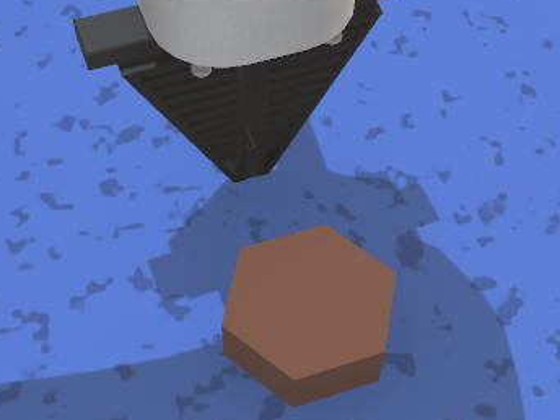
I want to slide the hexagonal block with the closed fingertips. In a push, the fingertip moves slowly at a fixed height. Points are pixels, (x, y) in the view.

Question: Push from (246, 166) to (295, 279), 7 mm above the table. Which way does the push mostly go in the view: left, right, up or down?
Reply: down

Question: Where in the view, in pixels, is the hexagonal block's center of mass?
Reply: (309, 314)

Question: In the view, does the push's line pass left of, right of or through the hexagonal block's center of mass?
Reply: Through it

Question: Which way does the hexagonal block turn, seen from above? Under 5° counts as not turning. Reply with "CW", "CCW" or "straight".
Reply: straight
